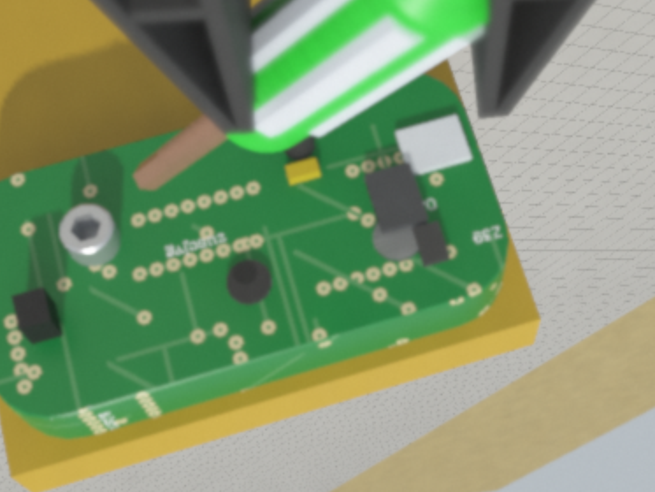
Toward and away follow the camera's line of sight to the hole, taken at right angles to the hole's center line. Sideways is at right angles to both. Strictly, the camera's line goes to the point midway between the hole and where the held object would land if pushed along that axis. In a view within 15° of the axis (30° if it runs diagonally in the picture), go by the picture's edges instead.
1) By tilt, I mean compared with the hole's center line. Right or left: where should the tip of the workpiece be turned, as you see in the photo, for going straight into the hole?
right
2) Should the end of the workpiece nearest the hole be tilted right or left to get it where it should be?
right
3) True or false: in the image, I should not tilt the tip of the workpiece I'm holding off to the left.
True
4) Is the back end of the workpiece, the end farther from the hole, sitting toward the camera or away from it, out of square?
Toward the camera
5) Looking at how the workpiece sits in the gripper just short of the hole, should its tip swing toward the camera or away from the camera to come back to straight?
Its tip should swing 21.2° toward the camera.
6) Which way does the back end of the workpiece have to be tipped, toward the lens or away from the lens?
Away from the lens
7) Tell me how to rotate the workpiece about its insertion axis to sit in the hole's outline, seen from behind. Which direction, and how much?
Counterclockwise, 12.8 degrees
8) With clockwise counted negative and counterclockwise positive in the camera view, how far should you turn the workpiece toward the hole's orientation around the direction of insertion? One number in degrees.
+12.8°
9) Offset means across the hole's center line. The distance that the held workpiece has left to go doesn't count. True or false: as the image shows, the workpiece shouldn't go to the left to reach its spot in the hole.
False
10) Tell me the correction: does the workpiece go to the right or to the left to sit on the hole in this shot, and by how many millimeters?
To the left, 10.5 millimeters
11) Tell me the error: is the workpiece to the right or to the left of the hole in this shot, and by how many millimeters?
To the right, 10.5 millimeters
